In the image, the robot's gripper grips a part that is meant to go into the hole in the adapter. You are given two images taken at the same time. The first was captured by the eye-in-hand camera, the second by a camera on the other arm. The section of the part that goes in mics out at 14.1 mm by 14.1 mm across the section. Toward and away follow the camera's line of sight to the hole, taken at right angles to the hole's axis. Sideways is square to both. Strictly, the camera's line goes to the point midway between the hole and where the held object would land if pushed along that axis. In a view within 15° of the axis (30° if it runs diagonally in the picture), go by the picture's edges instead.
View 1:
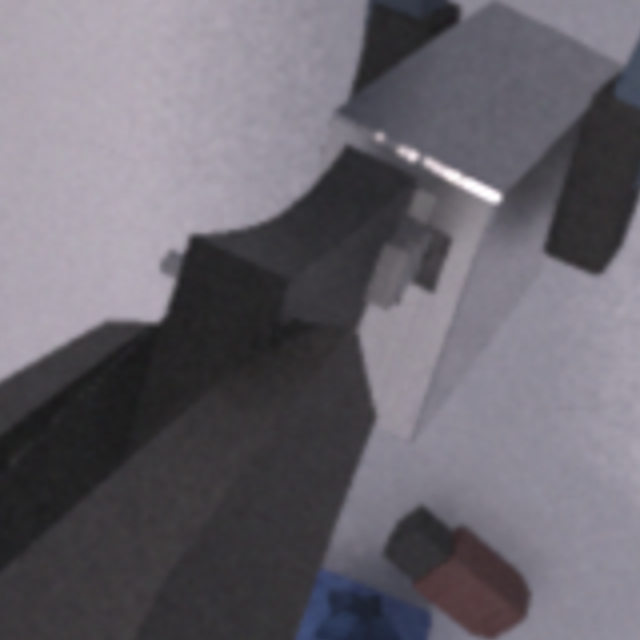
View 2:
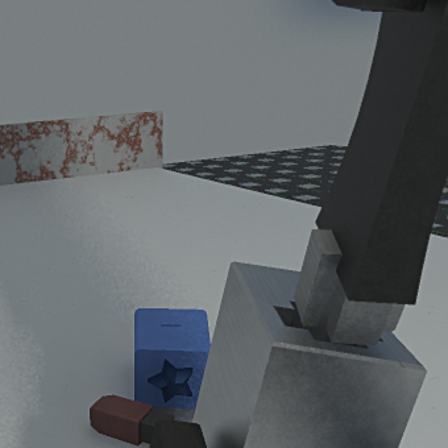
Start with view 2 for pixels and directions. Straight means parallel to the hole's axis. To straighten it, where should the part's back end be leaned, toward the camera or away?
It should be leaned away from the camera.
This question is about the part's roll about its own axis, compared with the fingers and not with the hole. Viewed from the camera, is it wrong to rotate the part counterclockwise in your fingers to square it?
No
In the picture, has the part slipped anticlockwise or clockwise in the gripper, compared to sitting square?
clockwise
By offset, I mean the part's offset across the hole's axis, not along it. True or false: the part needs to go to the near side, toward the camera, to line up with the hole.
False
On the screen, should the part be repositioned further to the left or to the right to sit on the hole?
It should be repositioned further to the left.
